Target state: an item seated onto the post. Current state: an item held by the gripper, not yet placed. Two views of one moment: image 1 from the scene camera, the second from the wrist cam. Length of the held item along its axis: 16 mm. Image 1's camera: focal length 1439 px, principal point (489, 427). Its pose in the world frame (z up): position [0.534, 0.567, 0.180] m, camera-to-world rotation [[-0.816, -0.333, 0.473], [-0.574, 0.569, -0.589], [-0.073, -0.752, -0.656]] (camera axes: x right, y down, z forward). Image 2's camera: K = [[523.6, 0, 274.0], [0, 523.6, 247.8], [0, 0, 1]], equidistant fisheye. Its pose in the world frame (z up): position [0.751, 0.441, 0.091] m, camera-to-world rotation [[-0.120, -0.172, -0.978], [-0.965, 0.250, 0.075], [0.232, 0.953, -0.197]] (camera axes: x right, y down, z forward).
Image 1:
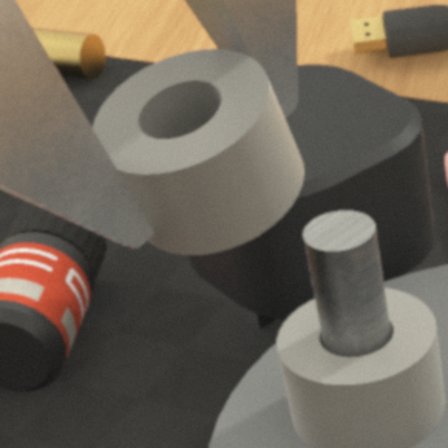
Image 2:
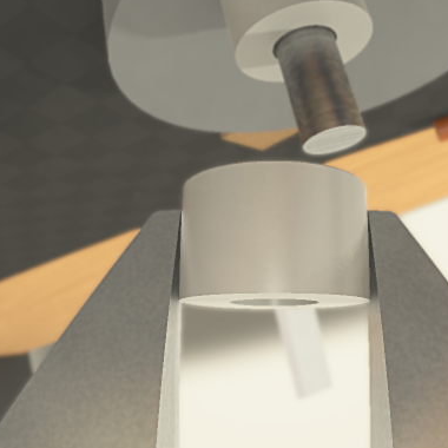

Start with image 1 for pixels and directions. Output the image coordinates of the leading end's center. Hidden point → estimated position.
(220, 192)
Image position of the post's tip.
(339, 230)
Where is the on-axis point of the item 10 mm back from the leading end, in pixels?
(195, 141)
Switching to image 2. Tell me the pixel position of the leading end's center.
(274, 190)
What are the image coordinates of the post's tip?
(334, 140)
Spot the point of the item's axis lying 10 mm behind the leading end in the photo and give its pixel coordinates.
(274, 259)
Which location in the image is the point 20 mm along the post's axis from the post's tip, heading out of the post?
(367, 253)
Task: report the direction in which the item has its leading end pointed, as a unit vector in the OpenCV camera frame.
[0.00, -0.98, 0.19]
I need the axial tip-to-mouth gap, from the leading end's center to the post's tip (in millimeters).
9.6
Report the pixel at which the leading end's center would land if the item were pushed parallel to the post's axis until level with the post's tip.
(259, 131)
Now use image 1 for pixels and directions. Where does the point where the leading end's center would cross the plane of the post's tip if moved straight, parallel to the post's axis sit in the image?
(232, 246)
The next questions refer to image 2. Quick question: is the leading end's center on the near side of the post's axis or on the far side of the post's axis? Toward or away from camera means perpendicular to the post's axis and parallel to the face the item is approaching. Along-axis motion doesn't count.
Near side
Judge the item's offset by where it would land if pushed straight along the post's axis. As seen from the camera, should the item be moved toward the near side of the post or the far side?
far
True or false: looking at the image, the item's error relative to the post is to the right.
False
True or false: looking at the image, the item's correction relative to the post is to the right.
True
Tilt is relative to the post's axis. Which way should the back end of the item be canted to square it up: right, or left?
It should be canted right.
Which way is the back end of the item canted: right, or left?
It's canted left.
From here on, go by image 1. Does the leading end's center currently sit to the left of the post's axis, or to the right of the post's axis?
Left
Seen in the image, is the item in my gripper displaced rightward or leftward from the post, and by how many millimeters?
Leftward, 16.4 mm
